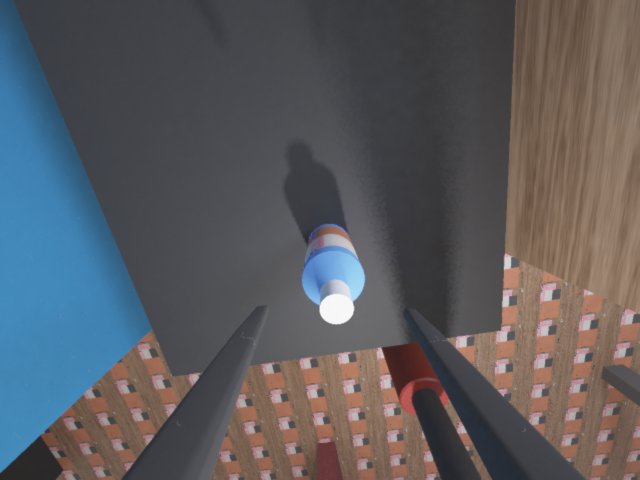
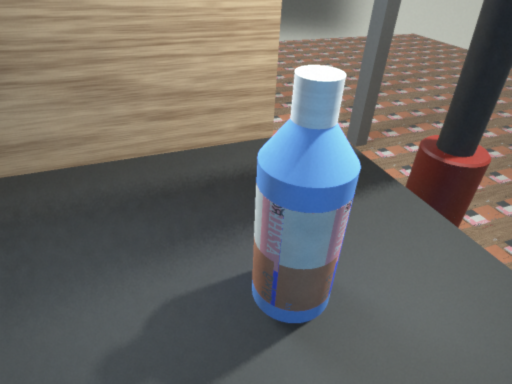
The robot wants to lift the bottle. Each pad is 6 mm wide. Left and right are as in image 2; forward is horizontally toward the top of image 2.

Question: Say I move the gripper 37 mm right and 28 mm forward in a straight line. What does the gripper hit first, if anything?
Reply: Nothing
